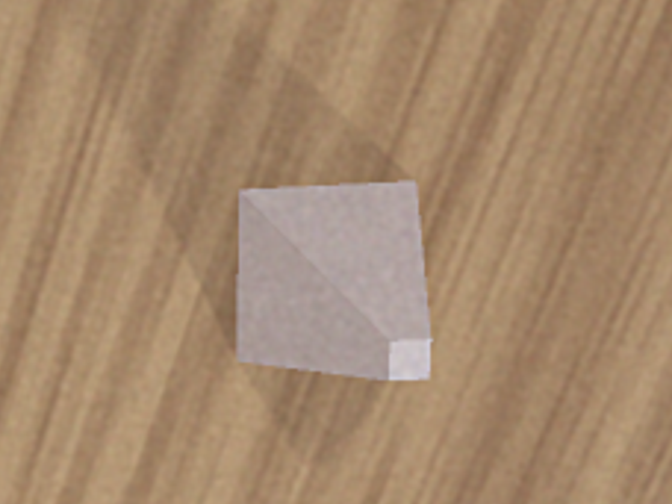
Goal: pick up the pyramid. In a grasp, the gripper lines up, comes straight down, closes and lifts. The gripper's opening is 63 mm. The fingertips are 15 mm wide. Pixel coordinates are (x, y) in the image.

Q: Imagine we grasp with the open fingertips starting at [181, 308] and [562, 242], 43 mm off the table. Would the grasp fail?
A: No.
